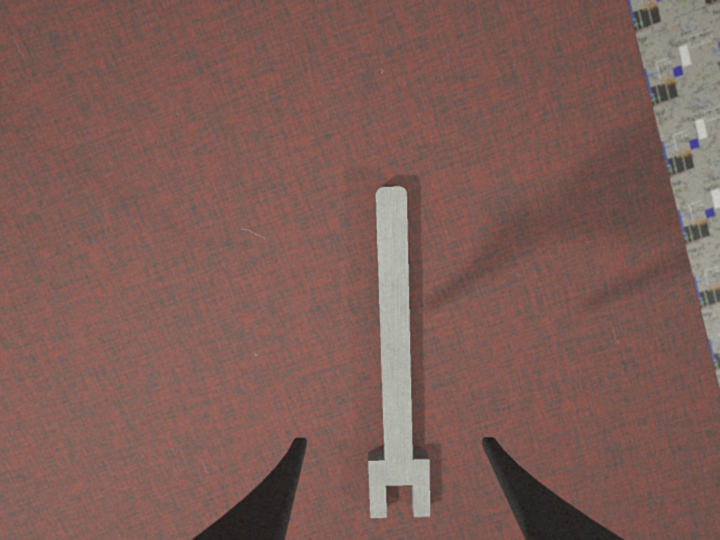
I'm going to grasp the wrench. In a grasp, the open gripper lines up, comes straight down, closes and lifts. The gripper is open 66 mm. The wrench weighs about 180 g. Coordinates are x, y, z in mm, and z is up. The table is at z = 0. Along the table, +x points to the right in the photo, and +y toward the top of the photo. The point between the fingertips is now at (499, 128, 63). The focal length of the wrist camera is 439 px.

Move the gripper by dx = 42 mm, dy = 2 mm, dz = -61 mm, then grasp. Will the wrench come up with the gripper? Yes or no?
No

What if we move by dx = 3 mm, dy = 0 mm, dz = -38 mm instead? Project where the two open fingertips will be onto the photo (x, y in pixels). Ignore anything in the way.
(324, 397) and (466, 396)

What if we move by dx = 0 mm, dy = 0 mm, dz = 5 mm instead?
(305, 449) and (486, 449)

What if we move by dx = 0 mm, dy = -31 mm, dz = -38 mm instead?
(318, 458) and (457, 458)

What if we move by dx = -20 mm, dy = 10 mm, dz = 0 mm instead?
(254, 416) and (430, 415)

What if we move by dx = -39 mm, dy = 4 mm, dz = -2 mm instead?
(206, 428) and (378, 428)

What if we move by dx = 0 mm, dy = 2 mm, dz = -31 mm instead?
(316, 399) and (463, 398)
